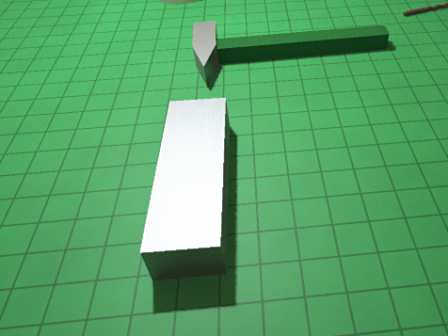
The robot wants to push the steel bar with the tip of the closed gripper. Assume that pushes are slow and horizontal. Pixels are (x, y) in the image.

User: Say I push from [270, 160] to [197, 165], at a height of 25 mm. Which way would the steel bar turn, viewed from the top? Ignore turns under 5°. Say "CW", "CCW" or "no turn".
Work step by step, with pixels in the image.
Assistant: In the image, it goes mostly left.
The center of mass is at [194, 176]. Projected to the push's height, it's at [191, 166].
The push's line passes through the center of mass.
Pushing left, through the center of mass, slides it with almost no turn.
Answer: no turn
